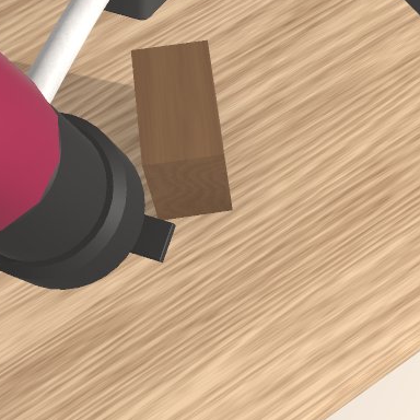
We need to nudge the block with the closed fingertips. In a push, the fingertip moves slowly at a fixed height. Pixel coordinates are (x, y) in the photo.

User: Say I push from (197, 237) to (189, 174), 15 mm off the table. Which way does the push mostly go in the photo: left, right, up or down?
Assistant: up

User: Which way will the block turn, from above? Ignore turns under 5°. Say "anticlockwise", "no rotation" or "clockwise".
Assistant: no rotation
